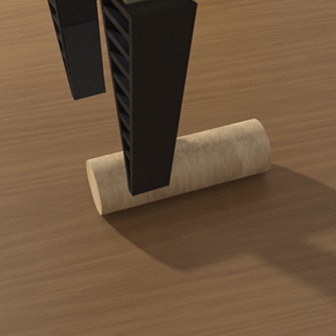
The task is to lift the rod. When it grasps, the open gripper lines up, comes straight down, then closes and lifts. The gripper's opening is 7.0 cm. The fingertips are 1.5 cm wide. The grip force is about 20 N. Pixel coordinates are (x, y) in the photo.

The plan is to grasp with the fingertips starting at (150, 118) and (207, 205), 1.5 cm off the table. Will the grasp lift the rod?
Yes
